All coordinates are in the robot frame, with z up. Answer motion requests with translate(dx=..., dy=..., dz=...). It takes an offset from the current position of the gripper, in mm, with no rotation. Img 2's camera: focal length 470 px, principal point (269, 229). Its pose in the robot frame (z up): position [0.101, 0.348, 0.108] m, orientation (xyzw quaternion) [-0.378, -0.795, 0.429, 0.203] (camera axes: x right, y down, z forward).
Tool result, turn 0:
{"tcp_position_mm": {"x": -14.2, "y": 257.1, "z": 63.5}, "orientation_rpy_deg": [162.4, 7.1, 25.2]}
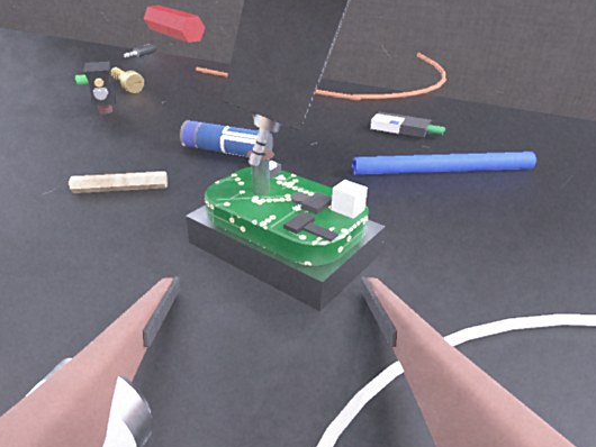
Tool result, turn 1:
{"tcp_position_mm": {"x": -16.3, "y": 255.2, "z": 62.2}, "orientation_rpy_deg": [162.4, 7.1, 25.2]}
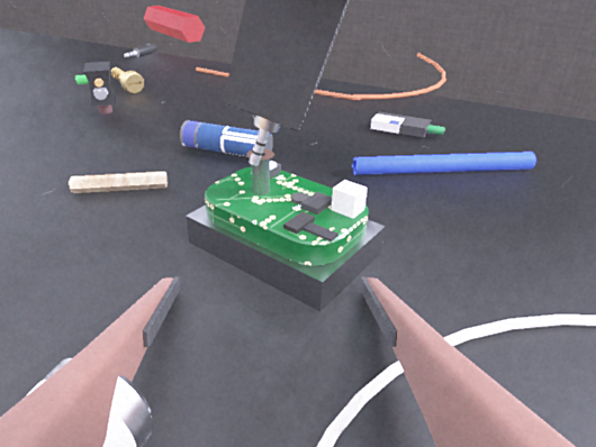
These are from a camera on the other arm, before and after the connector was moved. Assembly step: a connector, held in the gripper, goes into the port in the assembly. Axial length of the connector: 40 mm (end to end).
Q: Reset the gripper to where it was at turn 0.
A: translate(dx=2.1, dy=1.9, dz=1.3)
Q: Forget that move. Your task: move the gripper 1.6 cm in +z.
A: translate(dx=0.0, dy=0.0, dz=16.0)
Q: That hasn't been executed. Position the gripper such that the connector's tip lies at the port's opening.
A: translate(dx=-8.7, dy=-4.1, dz=-0.5)
